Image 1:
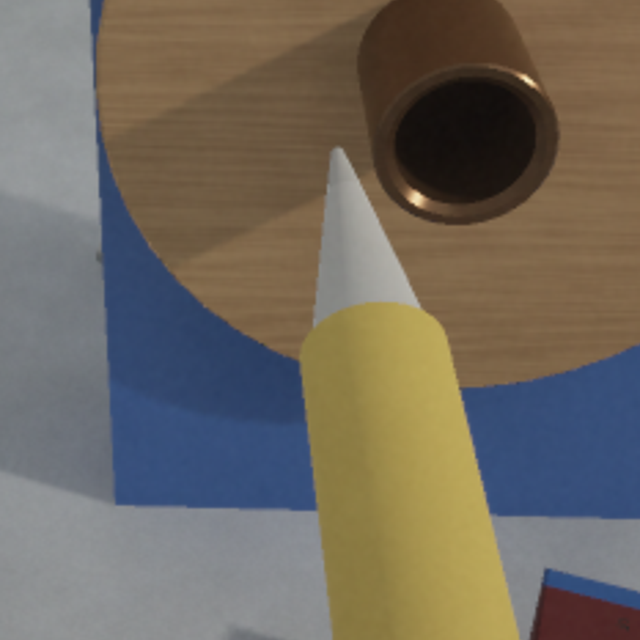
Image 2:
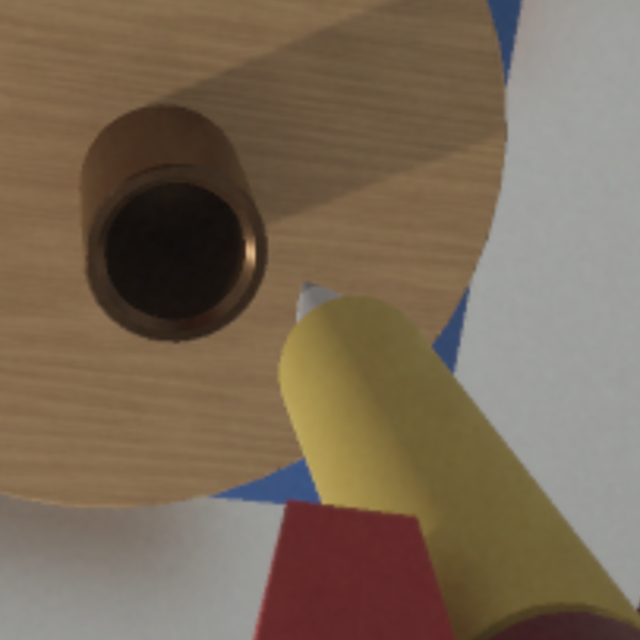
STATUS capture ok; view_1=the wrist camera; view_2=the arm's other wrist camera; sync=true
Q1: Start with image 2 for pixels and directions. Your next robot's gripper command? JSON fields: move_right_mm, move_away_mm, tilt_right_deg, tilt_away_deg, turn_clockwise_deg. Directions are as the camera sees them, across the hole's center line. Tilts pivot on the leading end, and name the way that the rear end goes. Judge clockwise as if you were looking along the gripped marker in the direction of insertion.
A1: {"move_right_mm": -14.4, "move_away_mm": -8.2, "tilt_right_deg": -1, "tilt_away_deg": 9, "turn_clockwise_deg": 0}
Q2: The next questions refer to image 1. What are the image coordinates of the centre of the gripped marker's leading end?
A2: (337, 152)
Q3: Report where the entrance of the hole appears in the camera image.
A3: (465, 148)
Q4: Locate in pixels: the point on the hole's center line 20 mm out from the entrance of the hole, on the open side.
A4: (492, 234)
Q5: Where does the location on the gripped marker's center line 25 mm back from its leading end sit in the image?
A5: (362, 291)
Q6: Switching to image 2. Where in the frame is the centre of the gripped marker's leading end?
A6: (307, 287)
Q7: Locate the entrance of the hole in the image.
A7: (176, 255)
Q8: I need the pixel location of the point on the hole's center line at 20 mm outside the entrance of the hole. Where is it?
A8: (191, 323)
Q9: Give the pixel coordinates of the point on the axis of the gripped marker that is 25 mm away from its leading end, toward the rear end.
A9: (340, 346)
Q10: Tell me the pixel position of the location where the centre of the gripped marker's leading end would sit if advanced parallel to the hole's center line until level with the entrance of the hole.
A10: (303, 277)
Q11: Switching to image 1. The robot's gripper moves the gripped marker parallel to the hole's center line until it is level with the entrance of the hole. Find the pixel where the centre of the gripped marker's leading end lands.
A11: (335, 140)
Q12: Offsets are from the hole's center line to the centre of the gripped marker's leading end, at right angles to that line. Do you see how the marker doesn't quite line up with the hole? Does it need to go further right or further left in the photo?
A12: It needs to go further right.
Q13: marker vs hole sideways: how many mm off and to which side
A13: 16 mm, left
